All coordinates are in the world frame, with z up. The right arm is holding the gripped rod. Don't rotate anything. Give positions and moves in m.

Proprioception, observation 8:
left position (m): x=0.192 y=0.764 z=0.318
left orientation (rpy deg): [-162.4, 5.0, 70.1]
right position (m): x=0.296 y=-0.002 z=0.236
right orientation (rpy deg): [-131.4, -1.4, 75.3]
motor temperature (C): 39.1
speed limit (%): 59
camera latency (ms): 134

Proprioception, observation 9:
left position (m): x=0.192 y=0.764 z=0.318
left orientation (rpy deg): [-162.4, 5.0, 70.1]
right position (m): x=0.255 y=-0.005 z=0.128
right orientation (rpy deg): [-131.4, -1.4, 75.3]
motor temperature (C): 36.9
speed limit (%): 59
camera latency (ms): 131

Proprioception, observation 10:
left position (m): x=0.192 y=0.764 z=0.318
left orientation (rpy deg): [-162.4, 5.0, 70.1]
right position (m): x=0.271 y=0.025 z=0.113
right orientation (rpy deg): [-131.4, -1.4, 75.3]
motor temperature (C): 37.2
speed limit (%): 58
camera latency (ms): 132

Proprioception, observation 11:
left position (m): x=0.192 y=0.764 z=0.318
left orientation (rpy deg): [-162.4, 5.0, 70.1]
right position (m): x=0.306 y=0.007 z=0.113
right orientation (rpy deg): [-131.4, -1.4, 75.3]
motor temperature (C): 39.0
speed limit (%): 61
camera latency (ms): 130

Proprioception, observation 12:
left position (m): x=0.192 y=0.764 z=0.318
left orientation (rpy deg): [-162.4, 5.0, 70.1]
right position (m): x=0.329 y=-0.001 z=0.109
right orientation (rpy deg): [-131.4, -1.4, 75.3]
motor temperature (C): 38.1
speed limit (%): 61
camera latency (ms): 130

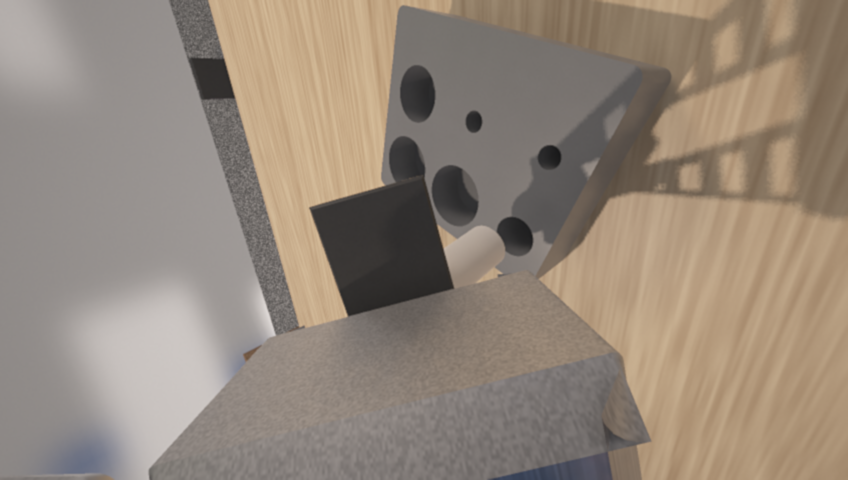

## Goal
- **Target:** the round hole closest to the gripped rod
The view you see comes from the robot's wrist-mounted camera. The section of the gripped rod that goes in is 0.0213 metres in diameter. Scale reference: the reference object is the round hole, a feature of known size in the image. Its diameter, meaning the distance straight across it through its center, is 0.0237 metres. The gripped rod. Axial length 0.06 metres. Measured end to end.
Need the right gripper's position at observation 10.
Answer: x=0.271 y=0.025 z=0.113

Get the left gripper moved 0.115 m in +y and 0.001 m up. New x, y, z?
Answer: x=0.192 y=0.879 z=0.319

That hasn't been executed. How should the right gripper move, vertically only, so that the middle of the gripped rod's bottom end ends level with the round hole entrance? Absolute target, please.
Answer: x=0.329 y=-0.001 z=0.080

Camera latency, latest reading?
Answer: 130 ms
